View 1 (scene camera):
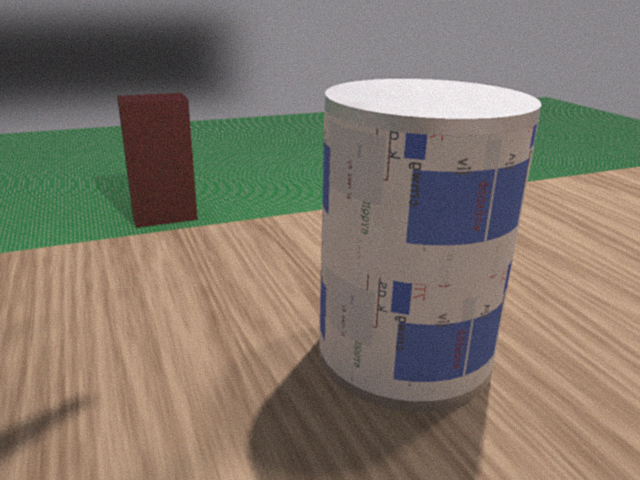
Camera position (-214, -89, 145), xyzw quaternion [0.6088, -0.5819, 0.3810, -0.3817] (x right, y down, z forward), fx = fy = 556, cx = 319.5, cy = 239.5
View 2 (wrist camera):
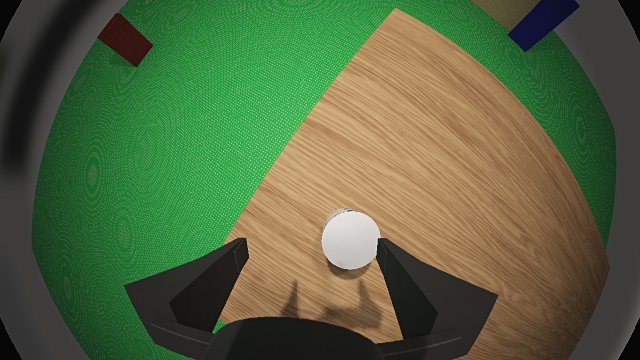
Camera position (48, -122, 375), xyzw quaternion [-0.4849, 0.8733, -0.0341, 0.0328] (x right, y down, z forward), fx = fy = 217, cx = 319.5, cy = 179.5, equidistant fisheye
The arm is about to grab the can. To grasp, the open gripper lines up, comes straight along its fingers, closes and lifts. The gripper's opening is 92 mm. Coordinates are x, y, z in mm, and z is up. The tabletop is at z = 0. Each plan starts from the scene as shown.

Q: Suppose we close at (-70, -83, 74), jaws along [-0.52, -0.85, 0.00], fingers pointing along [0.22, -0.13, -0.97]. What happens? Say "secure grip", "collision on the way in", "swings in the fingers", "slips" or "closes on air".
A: closes on air

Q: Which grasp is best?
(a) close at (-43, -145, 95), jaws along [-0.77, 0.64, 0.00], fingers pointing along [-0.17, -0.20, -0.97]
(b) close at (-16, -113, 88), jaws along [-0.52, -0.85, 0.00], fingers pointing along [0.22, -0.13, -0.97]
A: (b)

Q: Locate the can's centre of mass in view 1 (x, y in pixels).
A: (415, 237)

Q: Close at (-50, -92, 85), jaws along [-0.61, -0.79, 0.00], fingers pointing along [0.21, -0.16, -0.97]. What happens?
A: The fingers miss it, and close on air.

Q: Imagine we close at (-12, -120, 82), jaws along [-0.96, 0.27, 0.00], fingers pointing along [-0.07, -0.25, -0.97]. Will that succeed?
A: Yes

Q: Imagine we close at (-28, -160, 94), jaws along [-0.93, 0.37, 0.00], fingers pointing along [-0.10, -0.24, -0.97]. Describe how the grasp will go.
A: It slips out as the fingers close.

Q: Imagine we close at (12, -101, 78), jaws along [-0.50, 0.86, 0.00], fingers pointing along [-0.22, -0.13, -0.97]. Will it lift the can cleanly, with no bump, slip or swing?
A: No

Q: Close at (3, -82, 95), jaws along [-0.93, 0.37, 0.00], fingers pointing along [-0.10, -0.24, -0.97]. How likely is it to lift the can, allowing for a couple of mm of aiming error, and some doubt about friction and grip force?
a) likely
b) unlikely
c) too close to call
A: b

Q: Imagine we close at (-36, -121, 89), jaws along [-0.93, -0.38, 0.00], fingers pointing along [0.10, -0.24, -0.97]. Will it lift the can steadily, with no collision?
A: No
